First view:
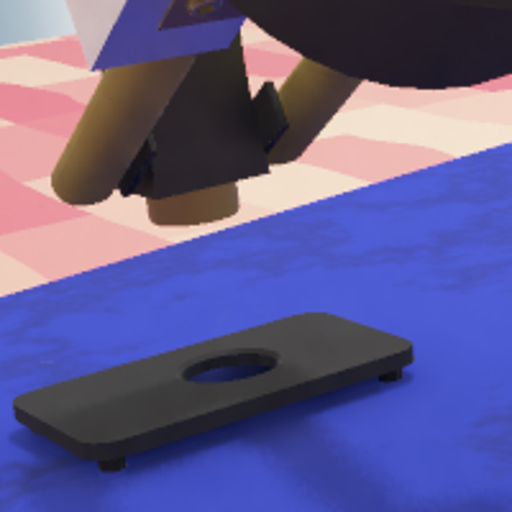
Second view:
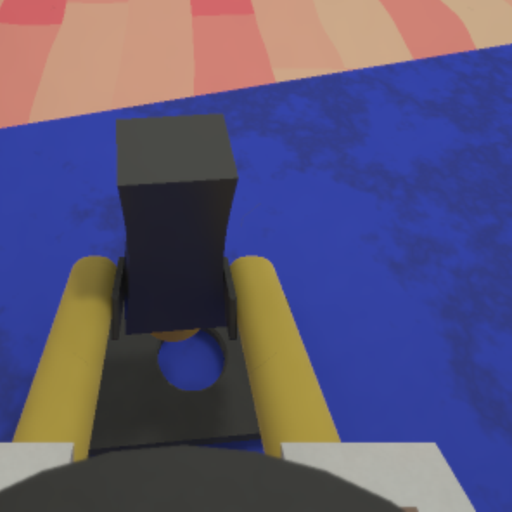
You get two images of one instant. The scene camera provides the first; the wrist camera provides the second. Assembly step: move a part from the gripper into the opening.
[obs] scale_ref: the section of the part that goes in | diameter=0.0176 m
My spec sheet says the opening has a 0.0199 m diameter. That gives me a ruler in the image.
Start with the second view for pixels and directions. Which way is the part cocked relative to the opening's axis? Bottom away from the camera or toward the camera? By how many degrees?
0°

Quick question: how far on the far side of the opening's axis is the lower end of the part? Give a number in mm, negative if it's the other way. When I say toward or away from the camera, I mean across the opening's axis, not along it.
-8.1

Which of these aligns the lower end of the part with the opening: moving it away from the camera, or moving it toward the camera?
away

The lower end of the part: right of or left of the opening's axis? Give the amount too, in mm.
left, 5.4 mm

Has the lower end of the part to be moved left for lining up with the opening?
no

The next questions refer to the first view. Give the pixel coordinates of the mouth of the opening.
[229, 364]

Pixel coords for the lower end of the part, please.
[195, 215]

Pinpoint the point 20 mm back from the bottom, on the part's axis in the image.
[179, 112]

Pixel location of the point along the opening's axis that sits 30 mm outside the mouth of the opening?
[208, 221]

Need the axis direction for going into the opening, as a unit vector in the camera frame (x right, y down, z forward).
[0.10, 0.95, 0.31]

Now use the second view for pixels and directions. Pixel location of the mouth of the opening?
[191, 353]

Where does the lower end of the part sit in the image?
[172, 310]

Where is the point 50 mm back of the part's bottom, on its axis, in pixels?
[173, 170]

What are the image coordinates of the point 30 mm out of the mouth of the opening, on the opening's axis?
[193, 291]

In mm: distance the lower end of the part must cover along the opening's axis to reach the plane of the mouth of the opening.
33.6 mm

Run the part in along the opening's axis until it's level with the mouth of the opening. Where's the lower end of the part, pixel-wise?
[172, 381]

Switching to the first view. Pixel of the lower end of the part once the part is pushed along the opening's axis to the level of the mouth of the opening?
[219, 380]
